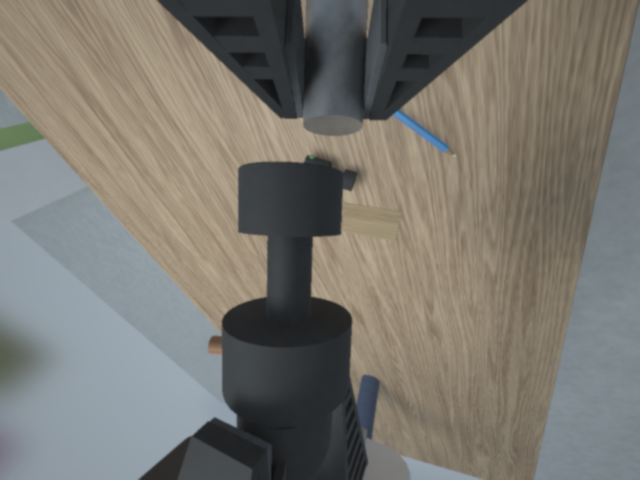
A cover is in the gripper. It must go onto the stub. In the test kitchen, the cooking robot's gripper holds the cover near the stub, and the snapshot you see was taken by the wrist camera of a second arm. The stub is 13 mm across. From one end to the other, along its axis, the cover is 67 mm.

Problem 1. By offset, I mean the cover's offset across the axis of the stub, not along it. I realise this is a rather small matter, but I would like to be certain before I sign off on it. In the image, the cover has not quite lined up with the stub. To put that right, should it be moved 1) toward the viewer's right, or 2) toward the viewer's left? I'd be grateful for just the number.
1
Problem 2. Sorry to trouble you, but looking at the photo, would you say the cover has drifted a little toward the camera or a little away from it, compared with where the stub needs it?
away
